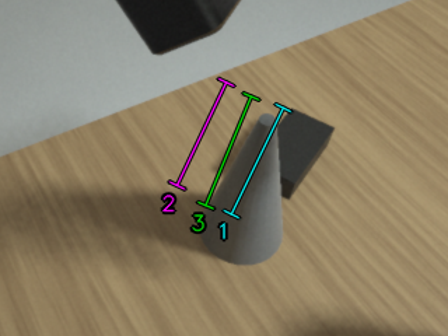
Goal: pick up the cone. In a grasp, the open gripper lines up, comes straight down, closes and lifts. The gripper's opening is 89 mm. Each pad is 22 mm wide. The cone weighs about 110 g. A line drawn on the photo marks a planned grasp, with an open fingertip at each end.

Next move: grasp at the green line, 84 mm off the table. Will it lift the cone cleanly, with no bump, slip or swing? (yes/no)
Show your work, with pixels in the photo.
Open fingertips: (205, 205) and (251, 96)
Way in: clear.
The fingers overlap it by 18 mm from their tips.
They meet a corner or a slope.
That's too steep for friction to hold.
Answer: no
